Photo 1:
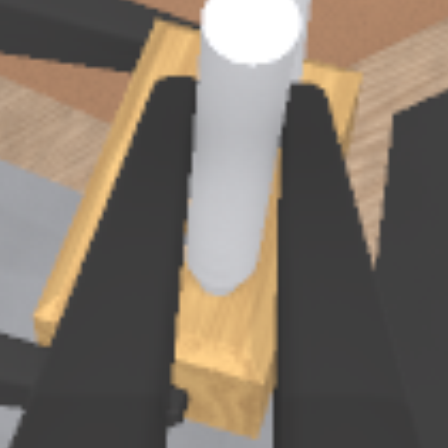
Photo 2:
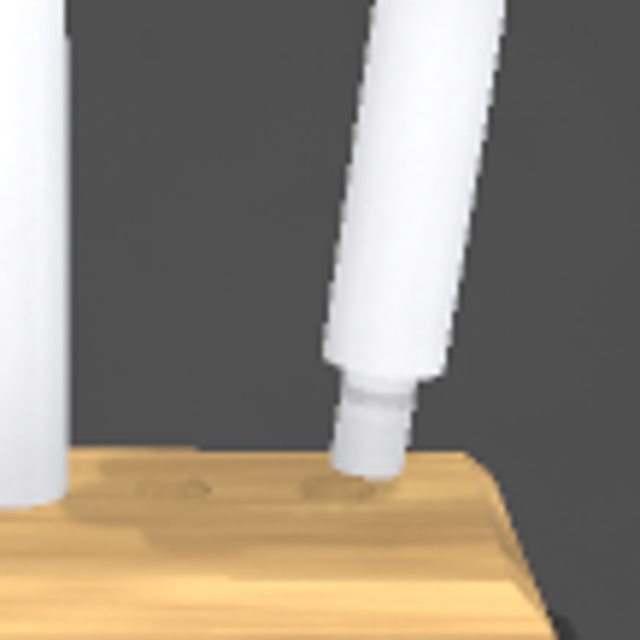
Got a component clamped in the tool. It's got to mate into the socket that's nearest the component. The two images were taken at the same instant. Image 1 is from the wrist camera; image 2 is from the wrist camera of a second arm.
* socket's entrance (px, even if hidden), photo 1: [211, 261]
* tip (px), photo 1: [218, 276]
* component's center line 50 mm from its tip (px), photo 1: [243, 85]
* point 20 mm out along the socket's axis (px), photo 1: [214, 177]
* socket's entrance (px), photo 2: [336, 489]
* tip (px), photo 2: [366, 467]
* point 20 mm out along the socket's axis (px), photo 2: [350, 201]
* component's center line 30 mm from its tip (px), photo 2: [437, 22]
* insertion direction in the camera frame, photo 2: [0.00, 0.90, 0.43]
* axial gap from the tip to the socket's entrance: 1.1 mm
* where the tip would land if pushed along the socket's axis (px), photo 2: [365, 482]
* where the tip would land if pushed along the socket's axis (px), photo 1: [218, 280]
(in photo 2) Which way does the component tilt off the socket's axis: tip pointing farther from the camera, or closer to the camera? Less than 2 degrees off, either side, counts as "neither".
closer
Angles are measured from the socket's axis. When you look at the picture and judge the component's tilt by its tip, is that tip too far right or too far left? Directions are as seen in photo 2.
The tip is too far left.
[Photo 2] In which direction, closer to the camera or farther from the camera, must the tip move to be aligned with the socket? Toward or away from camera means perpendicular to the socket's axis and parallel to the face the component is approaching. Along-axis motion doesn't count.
closer
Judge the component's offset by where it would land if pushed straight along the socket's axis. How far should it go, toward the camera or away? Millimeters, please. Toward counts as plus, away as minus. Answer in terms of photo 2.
+1.7 mm
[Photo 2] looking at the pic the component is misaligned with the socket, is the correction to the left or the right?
to the left
